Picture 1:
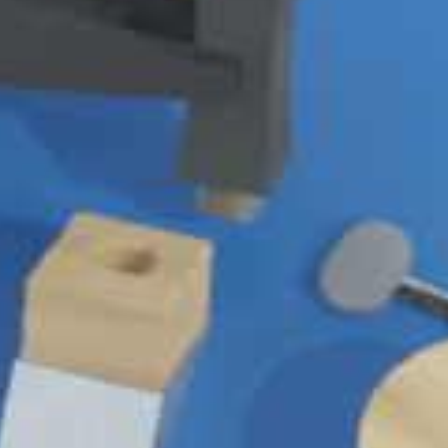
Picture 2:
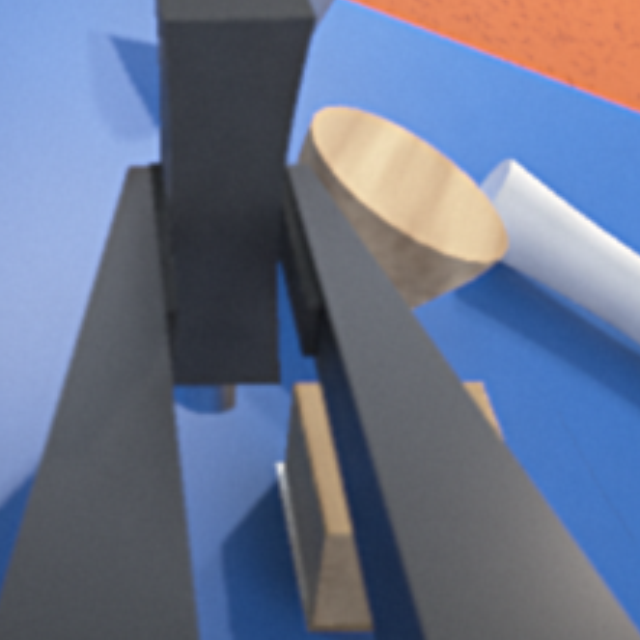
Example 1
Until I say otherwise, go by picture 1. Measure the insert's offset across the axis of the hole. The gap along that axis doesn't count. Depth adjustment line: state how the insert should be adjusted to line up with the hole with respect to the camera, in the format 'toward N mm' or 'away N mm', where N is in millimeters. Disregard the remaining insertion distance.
toward 20.4 mm
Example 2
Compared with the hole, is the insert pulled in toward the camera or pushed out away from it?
Pushed out
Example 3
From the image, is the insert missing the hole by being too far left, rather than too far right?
No
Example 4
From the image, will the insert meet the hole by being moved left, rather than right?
Yes
